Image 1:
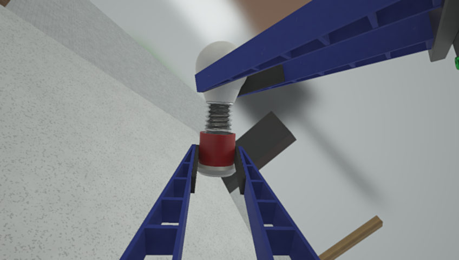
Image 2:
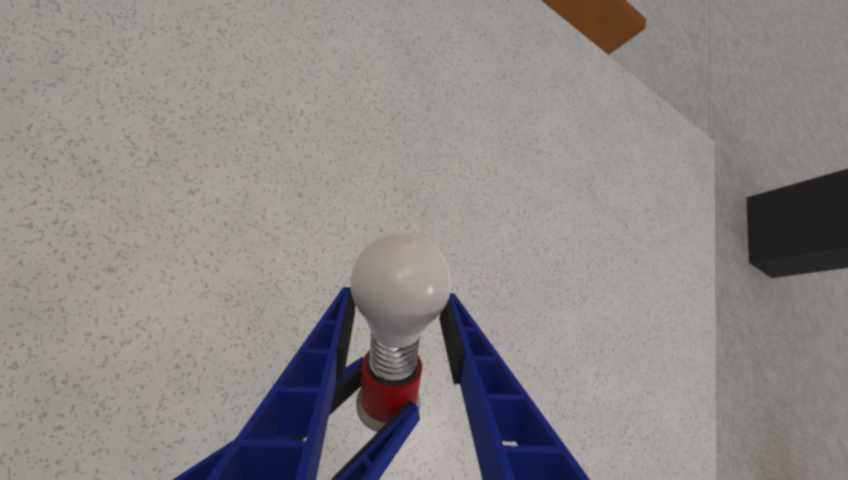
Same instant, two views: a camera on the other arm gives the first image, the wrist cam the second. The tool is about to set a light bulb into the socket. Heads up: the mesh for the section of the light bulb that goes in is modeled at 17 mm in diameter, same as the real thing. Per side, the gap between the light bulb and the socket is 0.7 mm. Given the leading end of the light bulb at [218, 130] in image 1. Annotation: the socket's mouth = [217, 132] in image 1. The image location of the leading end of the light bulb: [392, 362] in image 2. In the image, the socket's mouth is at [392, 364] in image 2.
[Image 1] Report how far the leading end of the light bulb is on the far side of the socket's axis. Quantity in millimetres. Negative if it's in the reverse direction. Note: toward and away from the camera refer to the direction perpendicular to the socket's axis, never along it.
0

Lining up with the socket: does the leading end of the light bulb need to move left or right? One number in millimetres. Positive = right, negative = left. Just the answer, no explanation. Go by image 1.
0

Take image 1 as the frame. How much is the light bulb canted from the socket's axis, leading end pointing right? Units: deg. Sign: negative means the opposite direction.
0
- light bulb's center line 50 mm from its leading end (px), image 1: [223, 44]
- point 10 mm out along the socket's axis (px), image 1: [218, 116]
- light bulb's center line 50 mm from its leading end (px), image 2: [404, 244]
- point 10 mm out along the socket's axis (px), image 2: [394, 345]
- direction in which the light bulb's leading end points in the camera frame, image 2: [-0.11, 0.84, 0.54]
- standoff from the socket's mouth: 1 mm
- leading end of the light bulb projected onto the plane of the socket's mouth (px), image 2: [392, 364]
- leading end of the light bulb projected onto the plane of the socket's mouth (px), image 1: [217, 132]
